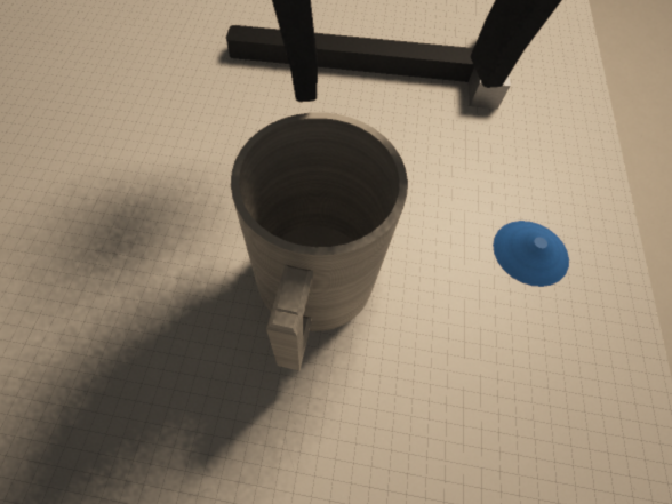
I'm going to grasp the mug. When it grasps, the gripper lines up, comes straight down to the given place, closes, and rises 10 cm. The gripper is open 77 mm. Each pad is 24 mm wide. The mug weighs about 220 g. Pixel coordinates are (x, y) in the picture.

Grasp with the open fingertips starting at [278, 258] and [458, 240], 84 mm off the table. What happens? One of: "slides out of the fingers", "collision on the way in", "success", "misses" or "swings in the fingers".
collision on the way in
